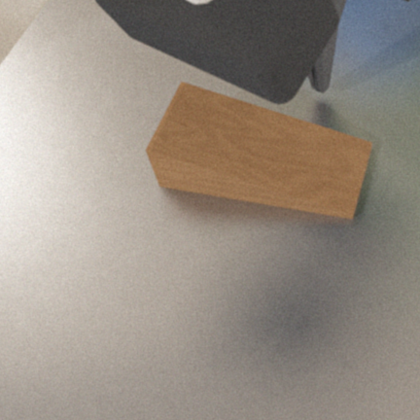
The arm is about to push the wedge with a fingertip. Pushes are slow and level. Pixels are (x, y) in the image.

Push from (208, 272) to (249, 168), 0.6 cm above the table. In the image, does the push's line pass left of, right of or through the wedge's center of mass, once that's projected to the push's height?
Right of it

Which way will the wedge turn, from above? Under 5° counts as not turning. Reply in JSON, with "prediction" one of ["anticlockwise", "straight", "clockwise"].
{"prediction": "anticlockwise"}
